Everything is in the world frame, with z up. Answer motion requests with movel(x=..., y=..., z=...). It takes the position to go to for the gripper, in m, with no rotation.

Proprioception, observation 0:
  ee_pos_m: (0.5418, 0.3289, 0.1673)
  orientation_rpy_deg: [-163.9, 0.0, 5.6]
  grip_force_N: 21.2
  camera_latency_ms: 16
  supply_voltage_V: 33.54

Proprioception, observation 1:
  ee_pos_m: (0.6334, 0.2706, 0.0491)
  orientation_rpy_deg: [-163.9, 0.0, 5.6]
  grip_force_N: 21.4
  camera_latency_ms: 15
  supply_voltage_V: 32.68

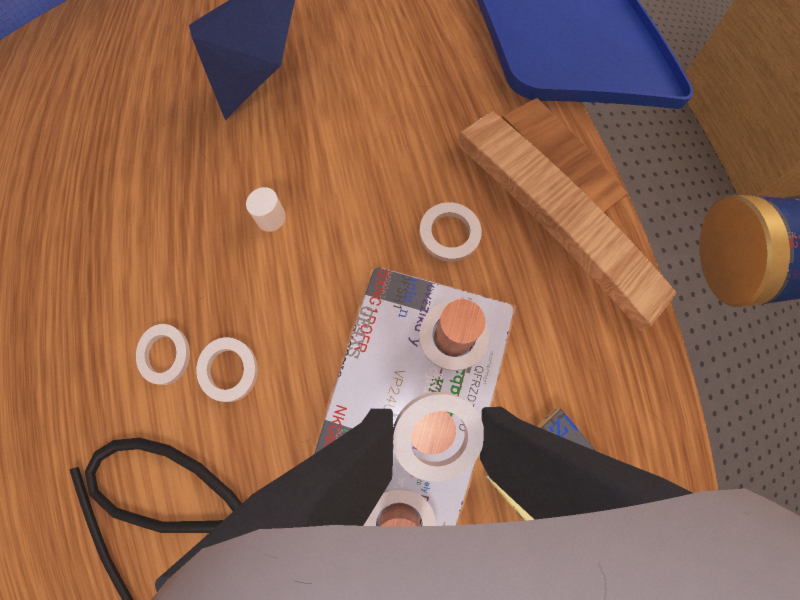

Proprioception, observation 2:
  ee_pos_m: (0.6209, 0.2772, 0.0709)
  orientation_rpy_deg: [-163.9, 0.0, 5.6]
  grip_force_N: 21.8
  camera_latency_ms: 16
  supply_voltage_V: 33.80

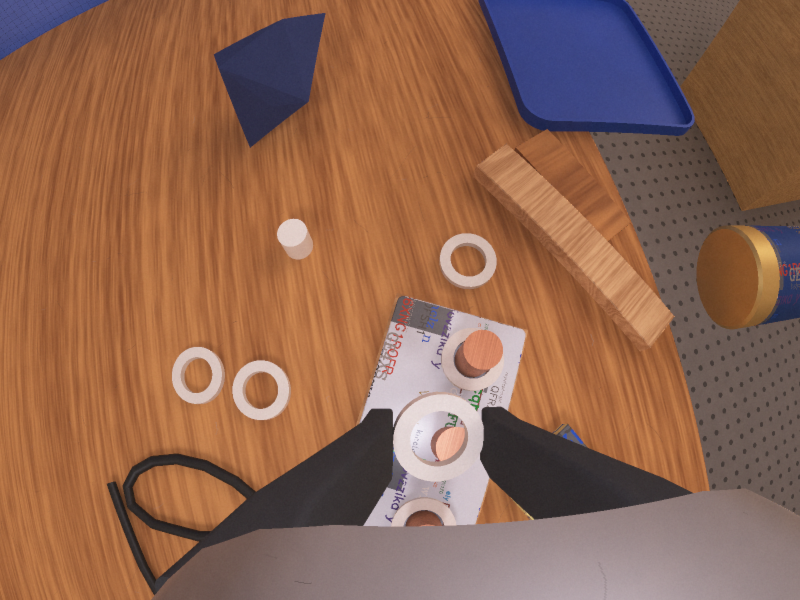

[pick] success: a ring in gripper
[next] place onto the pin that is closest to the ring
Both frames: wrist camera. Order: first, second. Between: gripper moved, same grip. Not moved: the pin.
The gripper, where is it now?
(0.6209, 0.2772, 0.0709)
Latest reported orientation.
[-163.9, 0.0, 5.6]
